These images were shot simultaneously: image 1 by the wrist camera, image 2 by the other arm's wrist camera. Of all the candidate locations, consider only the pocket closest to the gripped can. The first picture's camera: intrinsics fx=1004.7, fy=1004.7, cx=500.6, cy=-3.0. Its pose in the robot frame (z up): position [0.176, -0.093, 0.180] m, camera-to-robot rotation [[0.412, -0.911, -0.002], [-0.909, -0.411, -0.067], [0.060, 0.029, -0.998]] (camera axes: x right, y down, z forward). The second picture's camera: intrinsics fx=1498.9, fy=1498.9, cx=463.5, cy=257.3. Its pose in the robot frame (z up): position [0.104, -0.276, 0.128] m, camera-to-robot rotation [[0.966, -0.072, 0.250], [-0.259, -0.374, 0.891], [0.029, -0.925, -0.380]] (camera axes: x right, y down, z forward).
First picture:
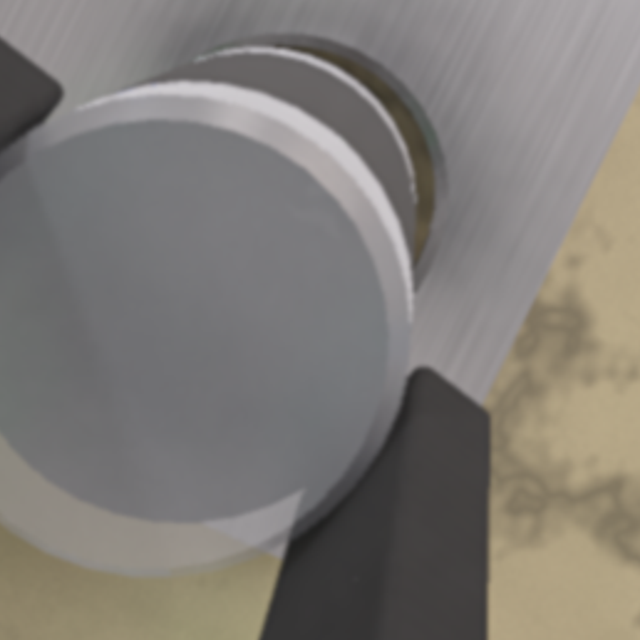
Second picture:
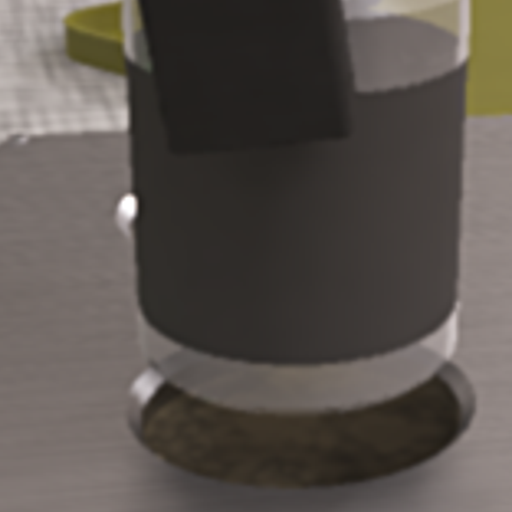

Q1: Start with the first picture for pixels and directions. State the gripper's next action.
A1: Move the gripped can 2 mm right and 1 mm down in the image. Then push it straight in.
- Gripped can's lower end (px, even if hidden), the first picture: (260, 201)
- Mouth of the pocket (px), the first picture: (284, 197)
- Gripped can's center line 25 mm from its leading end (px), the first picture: (226, 250)
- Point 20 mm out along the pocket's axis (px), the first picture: (260, 231)
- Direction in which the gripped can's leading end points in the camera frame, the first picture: [-0.08, -0.03, 1.00]
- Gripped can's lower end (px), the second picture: (299, 345)
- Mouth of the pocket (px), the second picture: (302, 397)
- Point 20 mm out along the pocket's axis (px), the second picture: (301, 269)
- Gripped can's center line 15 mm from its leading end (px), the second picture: (299, 249)
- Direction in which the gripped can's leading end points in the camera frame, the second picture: [-0.04, 0.92, 0.39]
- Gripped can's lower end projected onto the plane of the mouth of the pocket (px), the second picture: (300, 389)
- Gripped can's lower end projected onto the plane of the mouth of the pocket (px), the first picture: (268, 190)

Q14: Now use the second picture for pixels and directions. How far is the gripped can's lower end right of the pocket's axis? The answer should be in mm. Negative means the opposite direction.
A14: 0
